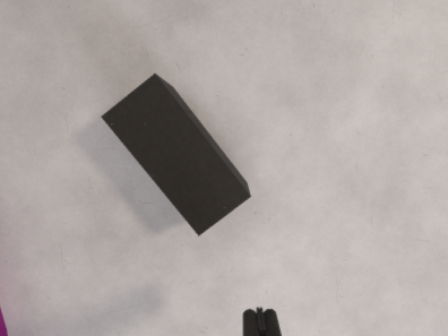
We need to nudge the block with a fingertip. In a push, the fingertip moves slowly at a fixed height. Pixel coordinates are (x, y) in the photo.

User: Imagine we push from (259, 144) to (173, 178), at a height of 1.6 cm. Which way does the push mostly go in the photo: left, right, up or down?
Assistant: left

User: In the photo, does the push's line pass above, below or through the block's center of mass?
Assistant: Below it

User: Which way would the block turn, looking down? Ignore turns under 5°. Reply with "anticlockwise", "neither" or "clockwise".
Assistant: clockwise
